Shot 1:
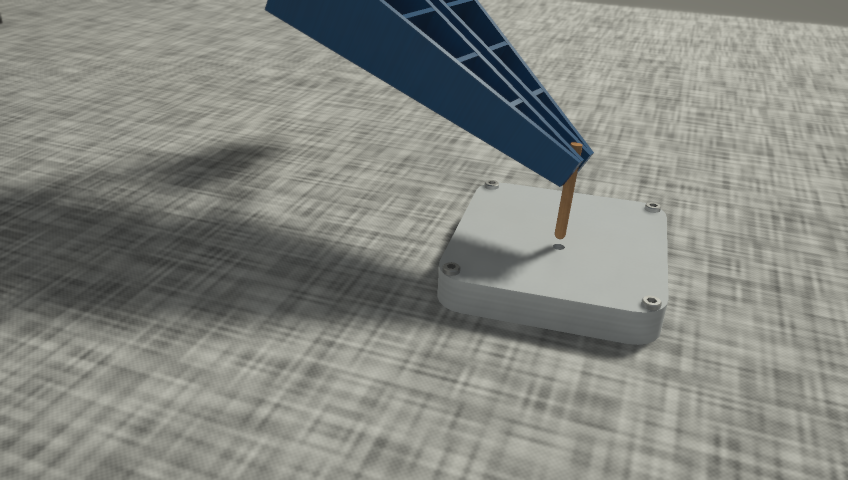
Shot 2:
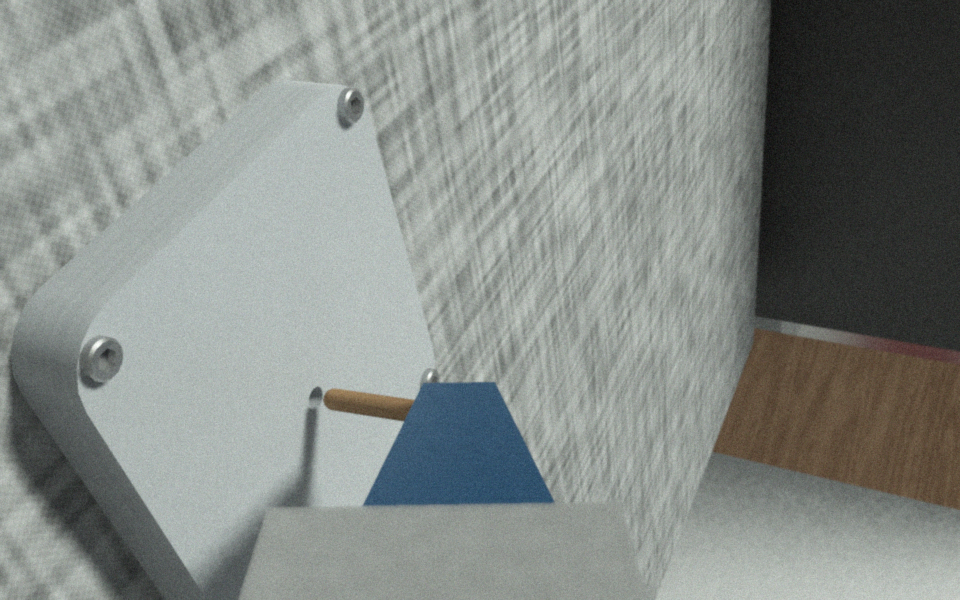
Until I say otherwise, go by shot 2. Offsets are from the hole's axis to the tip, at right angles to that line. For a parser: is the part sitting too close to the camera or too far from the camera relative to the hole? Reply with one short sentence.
It is too close to the camera.
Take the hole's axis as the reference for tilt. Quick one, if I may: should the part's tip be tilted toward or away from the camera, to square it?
Toward
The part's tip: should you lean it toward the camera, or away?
toward
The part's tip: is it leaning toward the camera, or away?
away
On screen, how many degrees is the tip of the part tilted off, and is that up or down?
4.8°, down
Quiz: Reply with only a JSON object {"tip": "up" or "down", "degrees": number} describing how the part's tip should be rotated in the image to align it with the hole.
{"tip": "up", "degrees": 4.8}
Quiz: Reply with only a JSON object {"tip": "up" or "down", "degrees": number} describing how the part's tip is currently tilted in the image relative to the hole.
{"tip": "down", "degrees": 4.8}
